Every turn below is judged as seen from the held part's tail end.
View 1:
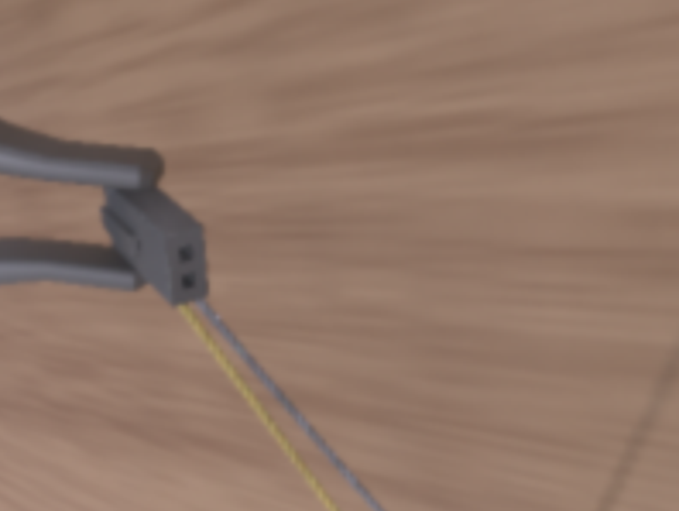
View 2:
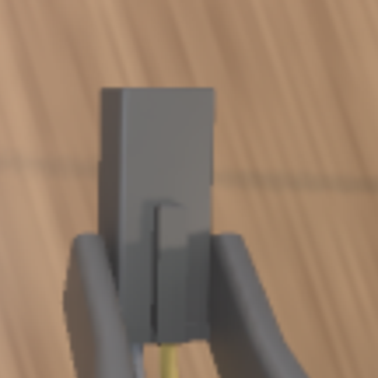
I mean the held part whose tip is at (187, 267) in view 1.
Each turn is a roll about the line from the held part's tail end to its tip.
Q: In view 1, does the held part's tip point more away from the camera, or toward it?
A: toward

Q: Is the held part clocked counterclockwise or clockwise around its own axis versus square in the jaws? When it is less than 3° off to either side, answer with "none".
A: clockwise

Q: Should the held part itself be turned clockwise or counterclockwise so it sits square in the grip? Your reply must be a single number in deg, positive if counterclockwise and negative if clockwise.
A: 11.4
